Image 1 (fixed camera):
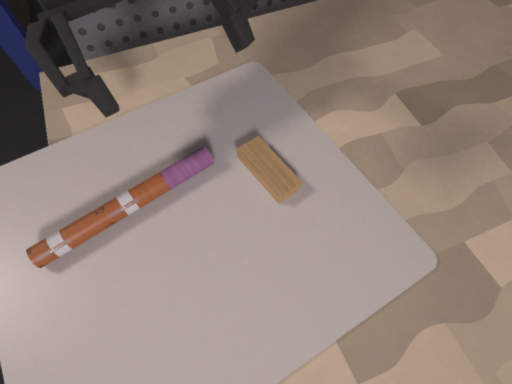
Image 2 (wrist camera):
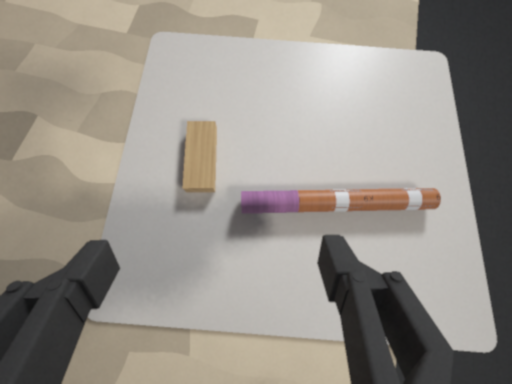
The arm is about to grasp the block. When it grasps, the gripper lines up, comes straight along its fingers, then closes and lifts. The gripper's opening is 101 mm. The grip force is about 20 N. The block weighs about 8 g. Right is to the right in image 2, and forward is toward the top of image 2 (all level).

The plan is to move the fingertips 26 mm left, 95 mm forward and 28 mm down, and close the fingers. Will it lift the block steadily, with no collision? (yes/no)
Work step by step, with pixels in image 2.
Open fingertips: (120, 117) and (263, 115)
Their height above the table: 28 mm
Way in: clear.
Between the pads: nothing. They close 13 mm to the side of it.
Answer: no
